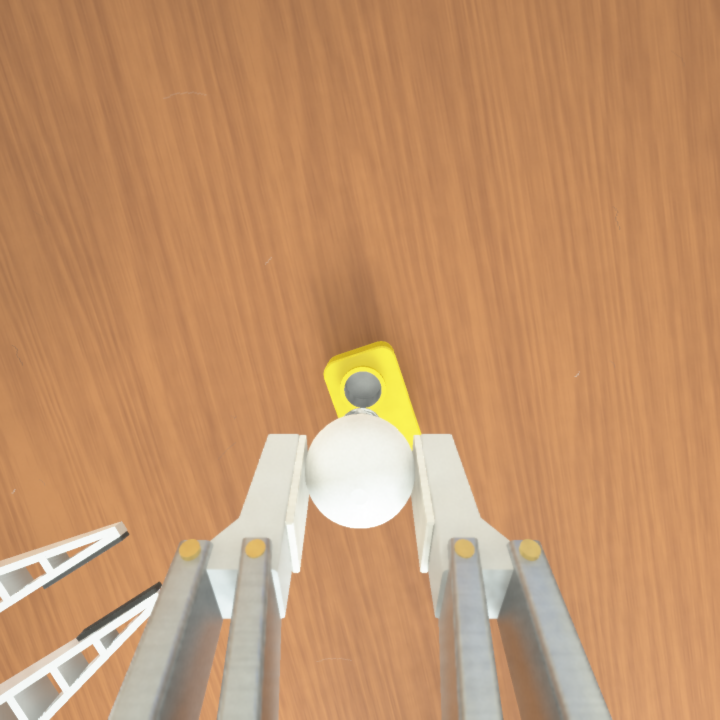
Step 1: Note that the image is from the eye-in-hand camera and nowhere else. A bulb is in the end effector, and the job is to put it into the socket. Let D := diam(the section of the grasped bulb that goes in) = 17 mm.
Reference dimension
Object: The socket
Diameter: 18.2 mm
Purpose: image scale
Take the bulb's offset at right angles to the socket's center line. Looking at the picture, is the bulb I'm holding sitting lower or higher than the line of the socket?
lower
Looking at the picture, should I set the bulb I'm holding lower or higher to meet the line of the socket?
higher
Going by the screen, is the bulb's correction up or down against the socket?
The correction is up on the screen.
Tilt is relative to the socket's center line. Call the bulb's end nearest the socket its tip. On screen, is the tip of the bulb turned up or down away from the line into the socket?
up
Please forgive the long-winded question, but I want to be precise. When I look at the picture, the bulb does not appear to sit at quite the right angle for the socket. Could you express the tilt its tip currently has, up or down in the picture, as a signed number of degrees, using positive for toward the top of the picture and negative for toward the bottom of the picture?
+2°
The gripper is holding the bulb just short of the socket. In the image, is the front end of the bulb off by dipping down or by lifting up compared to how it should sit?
up
